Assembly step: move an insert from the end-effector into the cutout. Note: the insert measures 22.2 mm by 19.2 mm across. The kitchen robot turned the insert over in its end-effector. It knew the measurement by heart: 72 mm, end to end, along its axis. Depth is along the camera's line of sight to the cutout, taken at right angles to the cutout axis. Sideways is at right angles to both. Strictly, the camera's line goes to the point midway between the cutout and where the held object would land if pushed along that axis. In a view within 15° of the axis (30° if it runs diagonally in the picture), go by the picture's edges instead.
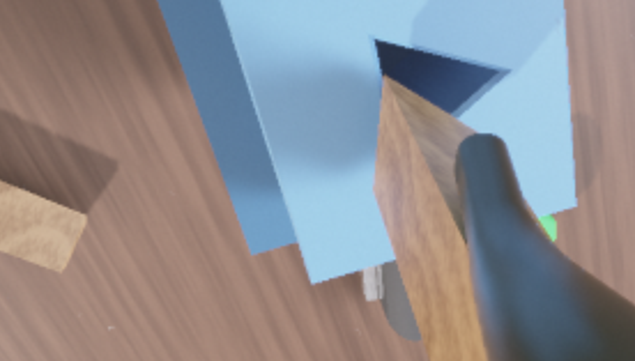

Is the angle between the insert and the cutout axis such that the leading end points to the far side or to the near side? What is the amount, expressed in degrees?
far side, 2 deg

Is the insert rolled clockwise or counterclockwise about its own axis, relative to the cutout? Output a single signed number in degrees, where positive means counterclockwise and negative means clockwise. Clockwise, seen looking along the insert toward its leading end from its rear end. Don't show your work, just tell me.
-17

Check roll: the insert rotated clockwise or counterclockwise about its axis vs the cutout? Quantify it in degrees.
clockwise, 17 deg

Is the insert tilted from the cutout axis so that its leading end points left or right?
right

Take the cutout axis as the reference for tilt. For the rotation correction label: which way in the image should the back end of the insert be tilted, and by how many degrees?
Right, 2°

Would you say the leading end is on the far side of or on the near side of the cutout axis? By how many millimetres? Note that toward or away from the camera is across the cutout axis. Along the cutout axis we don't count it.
far side, 3.0 mm

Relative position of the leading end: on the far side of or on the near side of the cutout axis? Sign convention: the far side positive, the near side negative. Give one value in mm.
3.0
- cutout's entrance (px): (426, 94)
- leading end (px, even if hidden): (412, 132)
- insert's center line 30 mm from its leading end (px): (455, 221)
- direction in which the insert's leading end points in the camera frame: [-0.17, -0.52, 0.84]
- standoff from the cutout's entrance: 3.6 mm
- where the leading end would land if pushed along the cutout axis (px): (407, 123)
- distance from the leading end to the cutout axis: 6.4 mm
